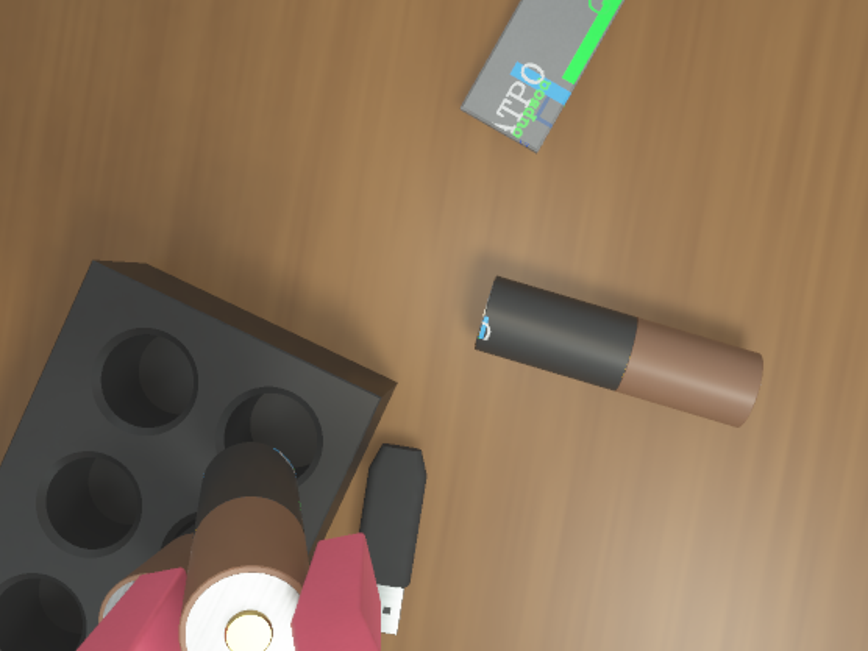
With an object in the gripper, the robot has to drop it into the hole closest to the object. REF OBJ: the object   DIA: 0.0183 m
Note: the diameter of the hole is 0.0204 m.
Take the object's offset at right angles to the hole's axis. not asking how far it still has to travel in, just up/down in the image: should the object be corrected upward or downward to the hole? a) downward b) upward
b
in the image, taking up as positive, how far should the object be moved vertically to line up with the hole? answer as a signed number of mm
+5.8 mm
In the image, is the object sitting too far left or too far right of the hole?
Right
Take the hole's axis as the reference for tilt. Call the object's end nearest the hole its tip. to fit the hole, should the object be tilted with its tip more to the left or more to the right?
right
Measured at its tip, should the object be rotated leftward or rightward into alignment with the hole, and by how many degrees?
Rightward, 13.6°
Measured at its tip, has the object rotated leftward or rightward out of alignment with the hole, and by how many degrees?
Leftward, 13.6°
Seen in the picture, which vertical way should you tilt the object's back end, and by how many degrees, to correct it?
Up, 6.2°
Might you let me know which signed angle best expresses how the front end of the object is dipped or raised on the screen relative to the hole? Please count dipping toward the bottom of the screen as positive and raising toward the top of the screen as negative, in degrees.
-6.2°
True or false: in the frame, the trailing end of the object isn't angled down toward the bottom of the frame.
False
